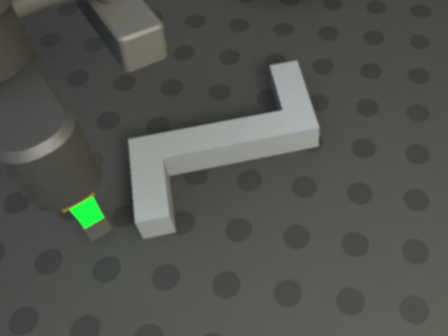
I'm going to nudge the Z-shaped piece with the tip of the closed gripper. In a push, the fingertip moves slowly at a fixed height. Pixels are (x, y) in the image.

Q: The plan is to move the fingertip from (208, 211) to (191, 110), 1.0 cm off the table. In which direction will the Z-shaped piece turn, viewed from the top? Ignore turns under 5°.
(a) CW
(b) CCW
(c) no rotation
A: a
